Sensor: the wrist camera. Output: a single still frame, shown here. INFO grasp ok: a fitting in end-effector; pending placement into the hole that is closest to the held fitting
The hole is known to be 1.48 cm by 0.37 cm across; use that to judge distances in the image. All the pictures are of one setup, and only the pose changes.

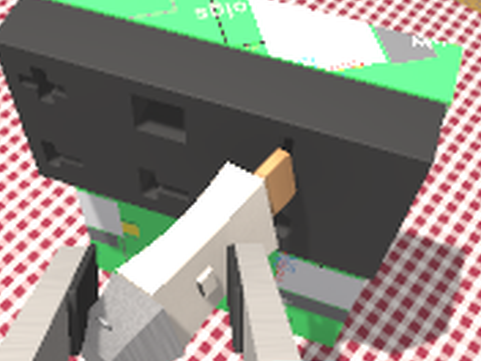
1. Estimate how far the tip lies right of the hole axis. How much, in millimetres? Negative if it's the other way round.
2.3
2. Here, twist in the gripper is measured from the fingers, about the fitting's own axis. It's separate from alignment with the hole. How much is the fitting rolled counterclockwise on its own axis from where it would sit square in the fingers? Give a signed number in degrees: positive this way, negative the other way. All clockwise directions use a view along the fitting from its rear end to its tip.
17
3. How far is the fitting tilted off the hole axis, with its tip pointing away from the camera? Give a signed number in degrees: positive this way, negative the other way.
-2
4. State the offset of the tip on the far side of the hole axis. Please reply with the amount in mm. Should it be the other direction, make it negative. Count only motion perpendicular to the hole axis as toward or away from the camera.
1.2
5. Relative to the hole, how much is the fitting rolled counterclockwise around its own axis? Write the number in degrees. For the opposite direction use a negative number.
17
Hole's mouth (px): [283, 155]
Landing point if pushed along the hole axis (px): [291, 160]
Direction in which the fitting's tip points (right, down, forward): [0.66, -0.63, 0.41]

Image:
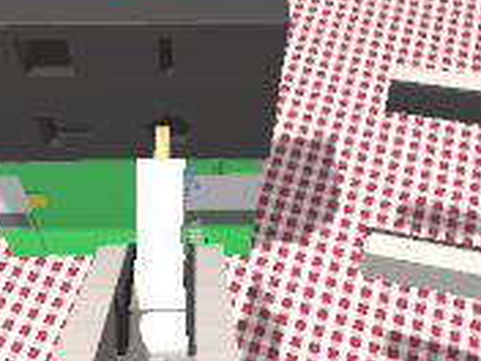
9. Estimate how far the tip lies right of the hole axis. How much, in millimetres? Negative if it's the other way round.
0.0
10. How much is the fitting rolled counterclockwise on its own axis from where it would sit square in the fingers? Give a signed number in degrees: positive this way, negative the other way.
0
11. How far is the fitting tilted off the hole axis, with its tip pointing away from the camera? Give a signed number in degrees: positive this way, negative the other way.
0
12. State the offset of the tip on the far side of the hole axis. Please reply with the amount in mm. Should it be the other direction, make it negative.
0.0
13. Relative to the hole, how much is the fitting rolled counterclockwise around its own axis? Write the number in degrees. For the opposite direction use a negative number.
0
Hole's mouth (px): [165, 57]
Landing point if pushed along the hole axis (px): [165, 57]
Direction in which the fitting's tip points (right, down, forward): [-0.01, -0.84, 0.54]

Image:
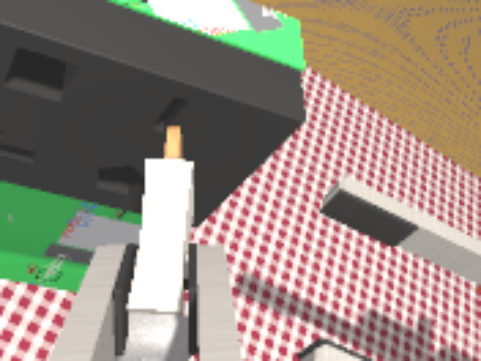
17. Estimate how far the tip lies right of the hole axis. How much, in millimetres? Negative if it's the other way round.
1.6
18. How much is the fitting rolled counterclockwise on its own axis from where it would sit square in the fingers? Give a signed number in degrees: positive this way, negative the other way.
0
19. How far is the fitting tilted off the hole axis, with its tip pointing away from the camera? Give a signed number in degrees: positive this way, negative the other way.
-1
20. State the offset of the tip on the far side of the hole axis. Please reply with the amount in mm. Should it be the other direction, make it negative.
3.0
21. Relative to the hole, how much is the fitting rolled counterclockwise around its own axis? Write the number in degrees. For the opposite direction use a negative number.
27
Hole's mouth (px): [169, 115]
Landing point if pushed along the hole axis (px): [175, 122]
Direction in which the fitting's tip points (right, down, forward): [0.06, -0.84, 0.53]

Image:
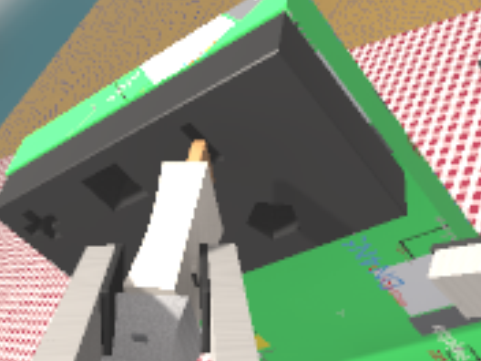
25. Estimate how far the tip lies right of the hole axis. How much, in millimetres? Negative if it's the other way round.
1.6
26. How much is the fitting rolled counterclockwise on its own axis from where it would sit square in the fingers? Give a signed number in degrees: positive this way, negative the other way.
10
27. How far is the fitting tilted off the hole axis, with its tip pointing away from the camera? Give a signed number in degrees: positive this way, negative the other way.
-2
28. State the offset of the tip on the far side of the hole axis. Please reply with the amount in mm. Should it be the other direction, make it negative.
0.4
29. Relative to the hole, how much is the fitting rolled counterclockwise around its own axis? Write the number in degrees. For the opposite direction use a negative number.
-29
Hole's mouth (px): [202, 143]
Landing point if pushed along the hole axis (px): [207, 146]
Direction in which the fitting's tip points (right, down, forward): [0.19, -0.71, 0.68]

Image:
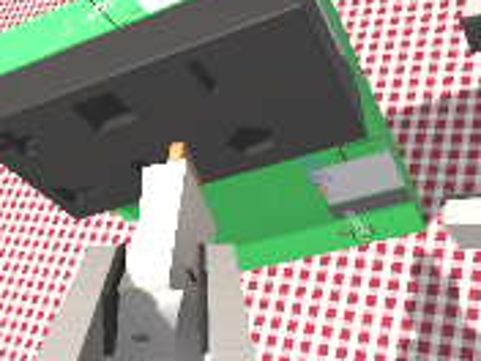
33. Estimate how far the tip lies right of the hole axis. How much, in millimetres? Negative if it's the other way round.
-5.3
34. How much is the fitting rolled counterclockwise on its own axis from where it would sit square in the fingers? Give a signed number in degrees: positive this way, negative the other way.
18
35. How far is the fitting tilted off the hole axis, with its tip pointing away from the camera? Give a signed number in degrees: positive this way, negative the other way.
13
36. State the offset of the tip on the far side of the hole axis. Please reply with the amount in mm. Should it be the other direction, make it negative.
2.6
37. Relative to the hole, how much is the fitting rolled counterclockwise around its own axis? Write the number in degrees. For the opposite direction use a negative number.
-8
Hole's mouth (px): [204, 78]
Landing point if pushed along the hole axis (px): [186, 84]
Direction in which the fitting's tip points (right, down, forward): [0.09, -0.70, 0.71]

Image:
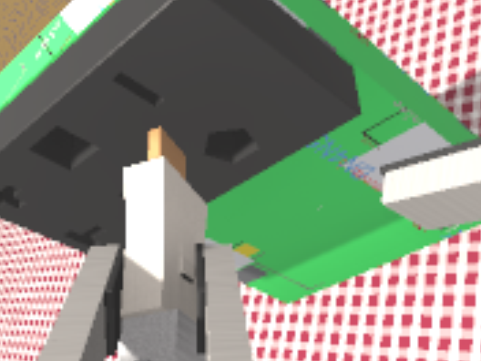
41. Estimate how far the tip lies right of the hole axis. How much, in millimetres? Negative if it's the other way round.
8.0
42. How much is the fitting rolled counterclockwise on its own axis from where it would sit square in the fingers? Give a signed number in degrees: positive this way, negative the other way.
25
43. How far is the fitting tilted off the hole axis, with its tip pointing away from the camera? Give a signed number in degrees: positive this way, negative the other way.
-2
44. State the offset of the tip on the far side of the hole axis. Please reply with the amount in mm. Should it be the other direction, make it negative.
6.6
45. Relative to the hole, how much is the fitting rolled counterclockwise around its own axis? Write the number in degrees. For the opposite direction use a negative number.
-21
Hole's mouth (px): [138, 89]
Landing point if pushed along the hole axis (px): [168, 108]
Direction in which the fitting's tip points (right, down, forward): [-0.01, -0.84, 0.54]

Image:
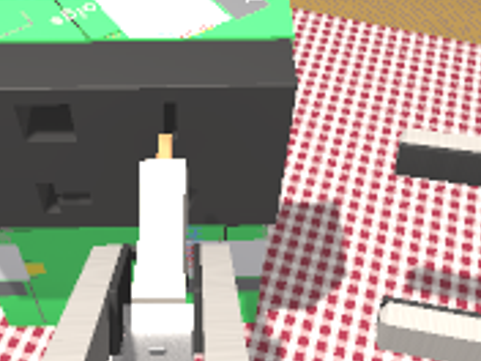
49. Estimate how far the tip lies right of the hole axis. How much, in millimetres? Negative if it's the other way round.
-0.9
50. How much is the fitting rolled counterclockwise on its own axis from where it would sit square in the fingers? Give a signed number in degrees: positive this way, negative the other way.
0
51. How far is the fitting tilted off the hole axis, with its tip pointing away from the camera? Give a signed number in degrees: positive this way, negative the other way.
1
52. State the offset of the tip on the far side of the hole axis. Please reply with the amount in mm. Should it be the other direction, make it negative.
-1.3
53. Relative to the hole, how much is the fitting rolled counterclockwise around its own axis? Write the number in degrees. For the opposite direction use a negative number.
0
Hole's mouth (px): [169, 122]
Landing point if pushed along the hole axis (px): [166, 118]
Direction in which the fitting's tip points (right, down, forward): [-0.01, -0.78, 0.63]

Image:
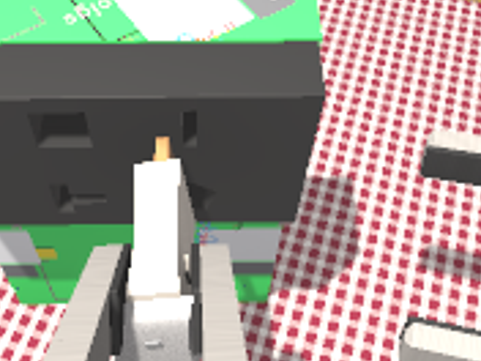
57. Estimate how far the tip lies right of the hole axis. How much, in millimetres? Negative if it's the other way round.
-5.8
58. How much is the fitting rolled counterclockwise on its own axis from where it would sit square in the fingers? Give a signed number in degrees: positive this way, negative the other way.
9
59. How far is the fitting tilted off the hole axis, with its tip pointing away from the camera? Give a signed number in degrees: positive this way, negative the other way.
9
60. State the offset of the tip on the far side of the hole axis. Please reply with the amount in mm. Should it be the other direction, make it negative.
4.8
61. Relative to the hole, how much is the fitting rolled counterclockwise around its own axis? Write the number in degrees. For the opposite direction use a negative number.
9
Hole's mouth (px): [189, 129]
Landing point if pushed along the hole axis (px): [167, 140]
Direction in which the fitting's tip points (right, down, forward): [-0.01, -0.74, 0.67]
